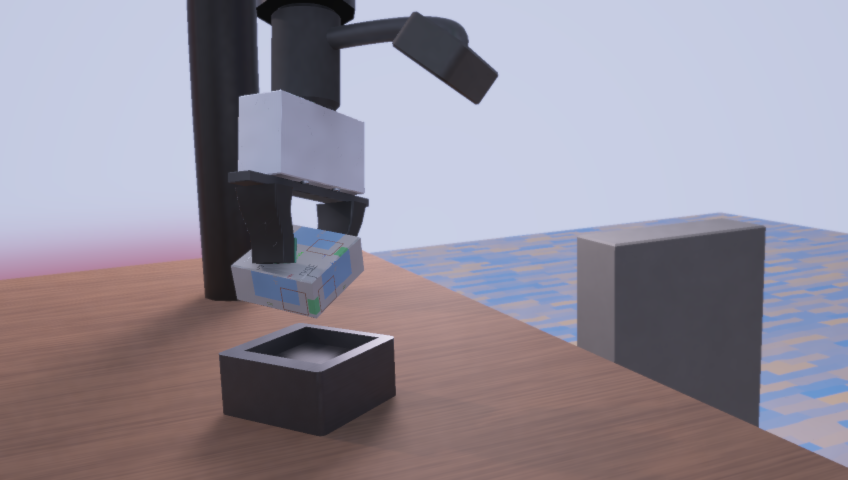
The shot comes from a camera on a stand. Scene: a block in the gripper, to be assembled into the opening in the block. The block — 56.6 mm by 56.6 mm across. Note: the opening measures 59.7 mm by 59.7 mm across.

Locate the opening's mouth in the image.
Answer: (312, 343)
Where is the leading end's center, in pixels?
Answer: (302, 285)
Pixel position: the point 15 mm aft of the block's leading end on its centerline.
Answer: (299, 265)
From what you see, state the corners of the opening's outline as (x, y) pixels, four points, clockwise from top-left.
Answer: (243, 350), (305, 326), (379, 337), (320, 364)
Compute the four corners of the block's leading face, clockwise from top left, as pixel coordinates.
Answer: (239, 300), (289, 256), (362, 271), (316, 318)
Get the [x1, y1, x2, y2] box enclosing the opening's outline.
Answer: [243, 326, 379, 364]
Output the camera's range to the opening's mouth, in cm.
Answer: 55.6 cm
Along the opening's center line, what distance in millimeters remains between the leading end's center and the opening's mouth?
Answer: 36.7 mm
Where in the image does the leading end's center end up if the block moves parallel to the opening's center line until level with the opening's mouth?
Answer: (305, 342)
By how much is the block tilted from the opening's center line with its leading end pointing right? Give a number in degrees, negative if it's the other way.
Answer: 4
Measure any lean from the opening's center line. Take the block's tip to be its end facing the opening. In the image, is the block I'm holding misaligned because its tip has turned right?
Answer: Yes
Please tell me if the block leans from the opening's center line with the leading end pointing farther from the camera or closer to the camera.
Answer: farther
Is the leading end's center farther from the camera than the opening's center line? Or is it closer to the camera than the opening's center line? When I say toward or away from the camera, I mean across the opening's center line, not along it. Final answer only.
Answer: farther
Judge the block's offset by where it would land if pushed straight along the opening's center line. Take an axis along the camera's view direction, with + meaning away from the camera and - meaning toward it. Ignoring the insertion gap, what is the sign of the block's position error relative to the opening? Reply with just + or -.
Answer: +
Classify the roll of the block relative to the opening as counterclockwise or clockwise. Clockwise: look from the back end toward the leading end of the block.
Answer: counterclockwise
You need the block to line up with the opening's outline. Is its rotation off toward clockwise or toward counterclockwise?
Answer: It's off toward counterclockwise.
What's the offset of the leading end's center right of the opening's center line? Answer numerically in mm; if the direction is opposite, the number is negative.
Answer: -4.4
